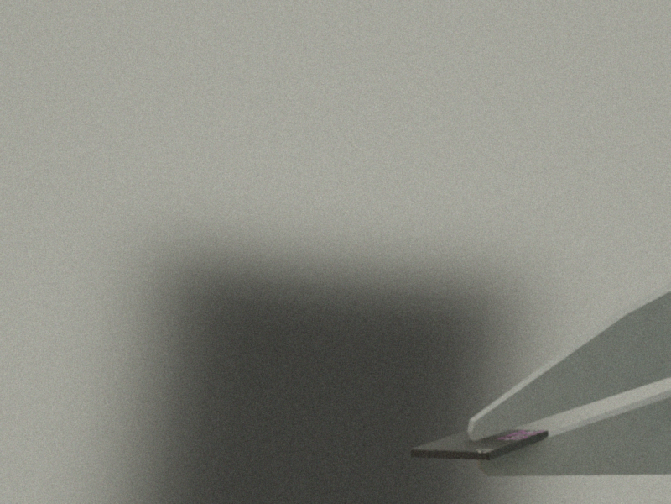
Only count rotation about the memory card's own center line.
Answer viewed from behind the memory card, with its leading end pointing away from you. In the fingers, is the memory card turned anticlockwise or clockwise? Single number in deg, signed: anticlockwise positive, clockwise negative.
7
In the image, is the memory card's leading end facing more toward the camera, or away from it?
Toward
